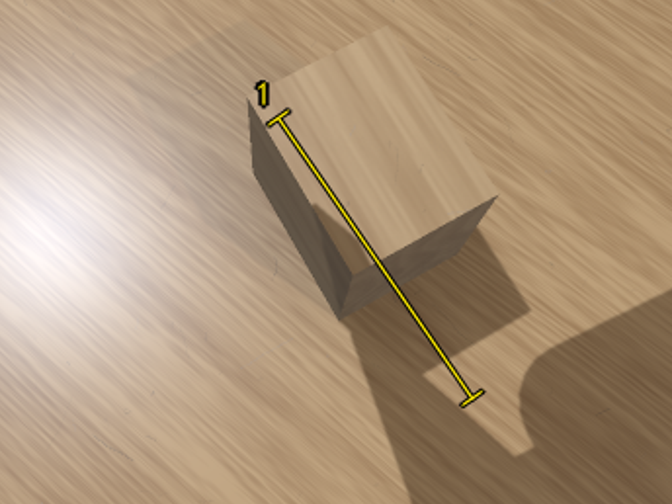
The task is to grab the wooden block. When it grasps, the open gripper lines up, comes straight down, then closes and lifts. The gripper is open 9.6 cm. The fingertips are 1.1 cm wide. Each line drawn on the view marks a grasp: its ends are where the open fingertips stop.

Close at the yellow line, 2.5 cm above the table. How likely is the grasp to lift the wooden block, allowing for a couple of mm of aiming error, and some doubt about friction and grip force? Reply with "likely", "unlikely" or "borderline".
likely
